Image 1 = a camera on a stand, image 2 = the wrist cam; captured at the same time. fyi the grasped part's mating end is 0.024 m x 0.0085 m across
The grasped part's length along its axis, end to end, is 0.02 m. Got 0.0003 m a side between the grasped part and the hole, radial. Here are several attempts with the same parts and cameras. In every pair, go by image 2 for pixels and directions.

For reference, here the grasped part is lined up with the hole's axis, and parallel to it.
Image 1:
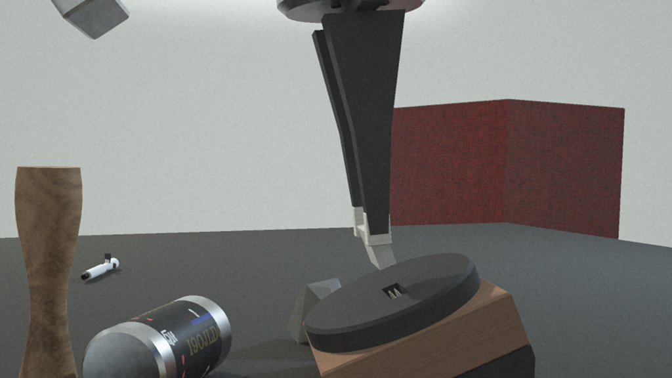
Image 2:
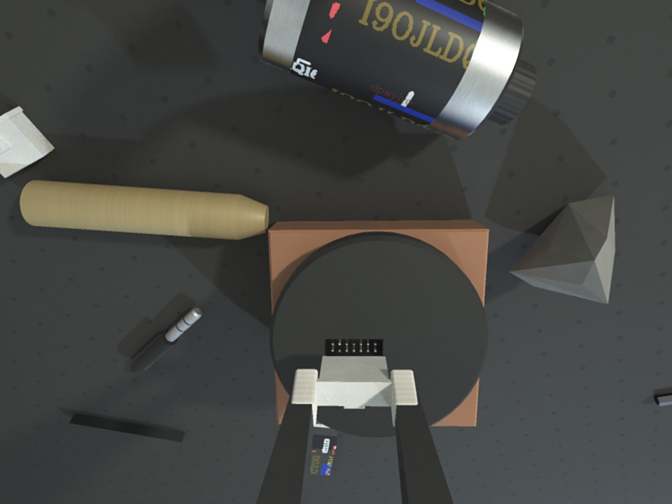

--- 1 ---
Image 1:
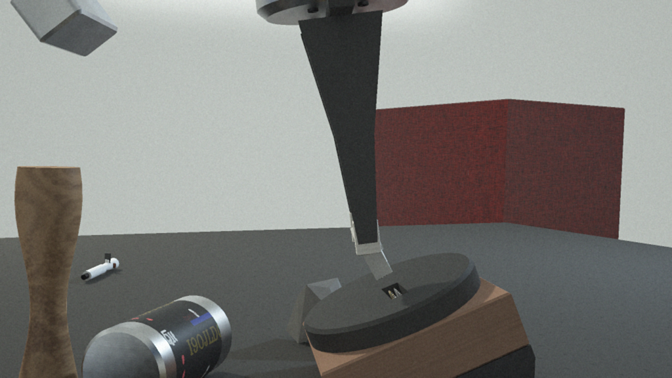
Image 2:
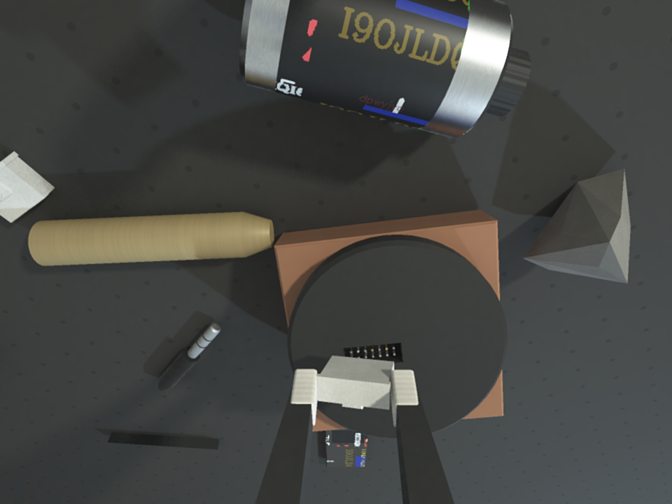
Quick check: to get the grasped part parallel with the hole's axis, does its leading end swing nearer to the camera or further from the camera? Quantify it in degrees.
nearer, 7°
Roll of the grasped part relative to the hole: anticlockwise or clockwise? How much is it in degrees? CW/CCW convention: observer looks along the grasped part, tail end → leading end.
clockwise, 7°
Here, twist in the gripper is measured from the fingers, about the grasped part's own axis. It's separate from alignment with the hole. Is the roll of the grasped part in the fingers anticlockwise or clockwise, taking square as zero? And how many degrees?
clockwise, 1°
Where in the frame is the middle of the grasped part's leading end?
(362, 368)

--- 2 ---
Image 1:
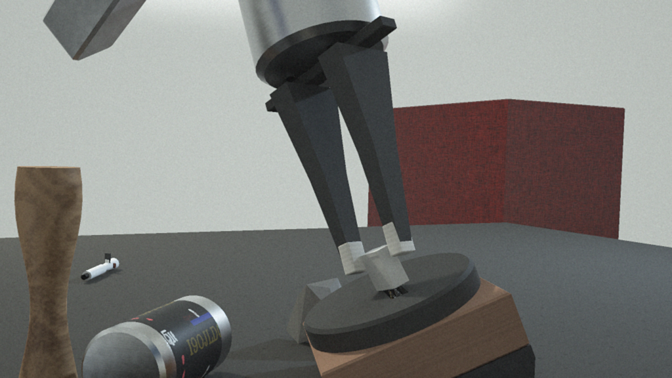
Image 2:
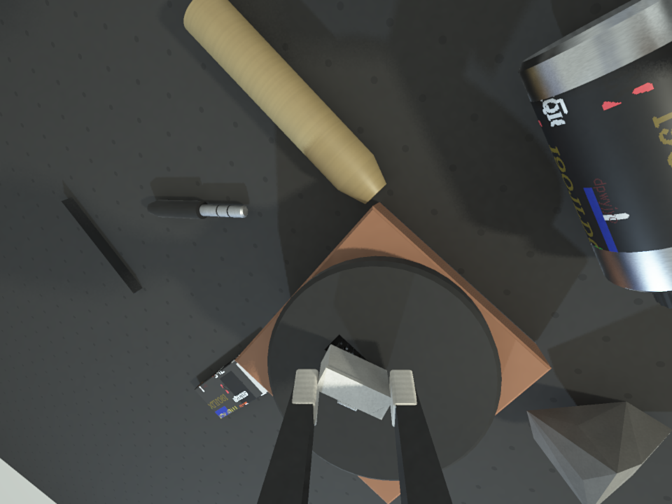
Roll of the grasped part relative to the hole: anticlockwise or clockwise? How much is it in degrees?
anticlockwise, 15°
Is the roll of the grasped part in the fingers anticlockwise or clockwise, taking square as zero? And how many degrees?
clockwise, 26°
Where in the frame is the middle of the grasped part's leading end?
(353, 366)

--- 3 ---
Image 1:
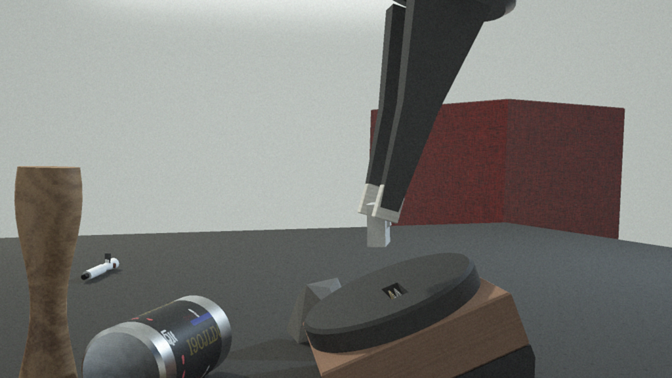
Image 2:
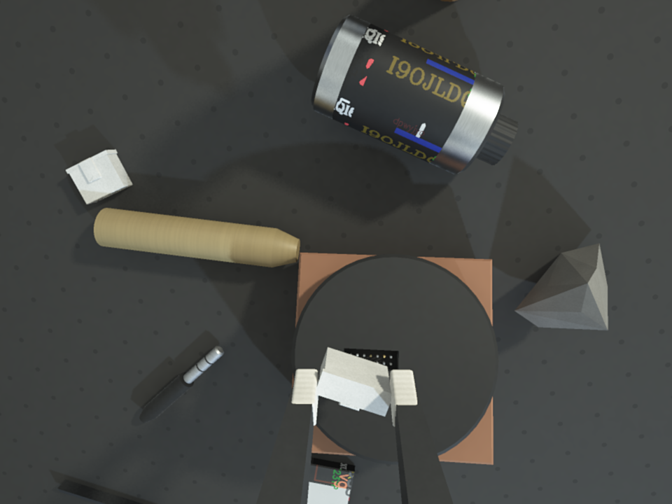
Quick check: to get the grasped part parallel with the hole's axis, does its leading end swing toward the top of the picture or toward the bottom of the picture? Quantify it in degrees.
down, 21°
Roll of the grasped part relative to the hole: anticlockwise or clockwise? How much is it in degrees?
clockwise, 17°
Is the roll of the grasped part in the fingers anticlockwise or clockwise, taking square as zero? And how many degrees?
clockwise, 19°
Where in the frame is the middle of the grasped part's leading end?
(353, 366)

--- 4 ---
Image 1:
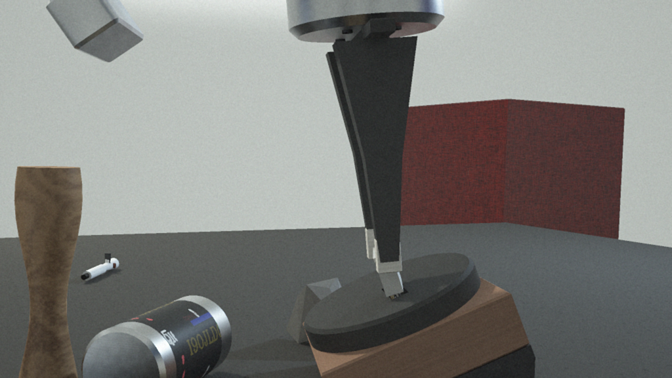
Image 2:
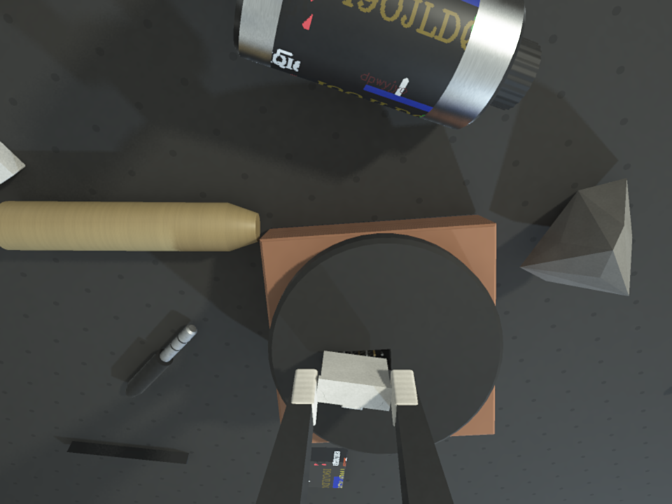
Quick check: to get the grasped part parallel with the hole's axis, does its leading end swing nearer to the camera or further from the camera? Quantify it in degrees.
further, 3°
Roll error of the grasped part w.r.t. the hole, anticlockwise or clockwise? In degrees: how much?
clockwise, 11°
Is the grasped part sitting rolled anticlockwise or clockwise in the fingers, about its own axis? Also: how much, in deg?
clockwise, 8°
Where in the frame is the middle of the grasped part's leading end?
(353, 364)

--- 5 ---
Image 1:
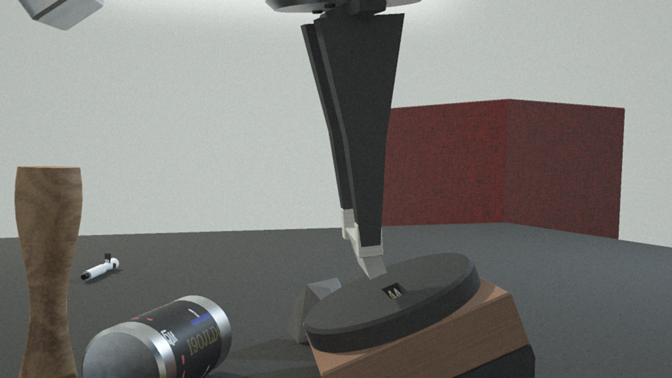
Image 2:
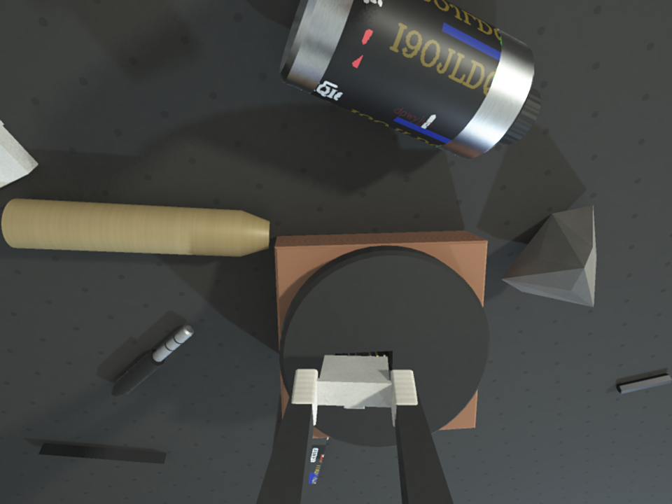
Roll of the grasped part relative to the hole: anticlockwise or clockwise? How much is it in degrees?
0°
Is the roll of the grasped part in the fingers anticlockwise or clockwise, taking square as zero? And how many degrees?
0°
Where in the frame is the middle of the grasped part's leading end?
(355, 365)
